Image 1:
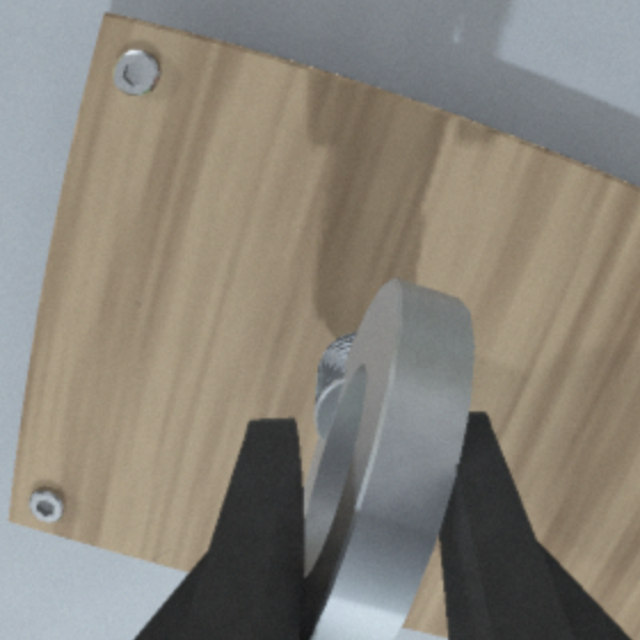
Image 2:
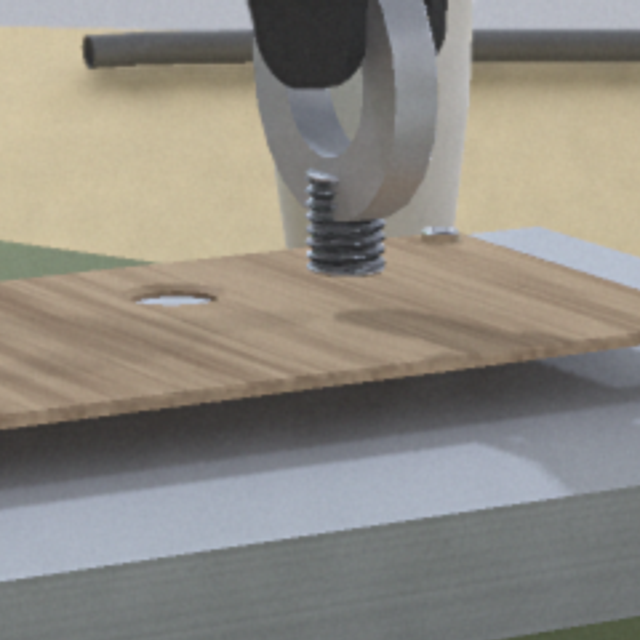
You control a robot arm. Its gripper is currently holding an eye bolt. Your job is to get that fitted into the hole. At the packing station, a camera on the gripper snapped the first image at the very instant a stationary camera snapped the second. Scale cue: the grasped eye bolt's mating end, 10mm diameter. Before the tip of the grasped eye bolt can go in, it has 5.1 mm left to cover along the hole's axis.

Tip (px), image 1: (361, 370)
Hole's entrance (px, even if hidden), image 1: (409, 517)
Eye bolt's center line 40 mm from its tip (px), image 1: (366, 596)
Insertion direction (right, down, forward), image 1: [-0.01, -0.52, 0.85]
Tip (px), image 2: (346, 270)
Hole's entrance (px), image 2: (173, 294)
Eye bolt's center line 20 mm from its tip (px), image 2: (345, 107)
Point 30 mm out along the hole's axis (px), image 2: (167, 53)
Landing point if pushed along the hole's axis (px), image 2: (346, 310)
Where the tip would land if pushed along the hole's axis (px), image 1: (361, 352)
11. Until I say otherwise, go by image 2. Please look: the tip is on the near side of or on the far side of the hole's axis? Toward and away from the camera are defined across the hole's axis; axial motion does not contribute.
Near side
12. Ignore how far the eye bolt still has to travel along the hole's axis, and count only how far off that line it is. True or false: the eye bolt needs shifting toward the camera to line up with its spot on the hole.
False
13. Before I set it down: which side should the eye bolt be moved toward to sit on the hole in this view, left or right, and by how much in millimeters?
Left, 21 millimeters
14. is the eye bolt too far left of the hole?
no
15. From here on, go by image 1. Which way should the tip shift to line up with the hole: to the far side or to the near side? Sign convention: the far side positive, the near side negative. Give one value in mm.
23
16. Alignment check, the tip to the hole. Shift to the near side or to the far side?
Far side
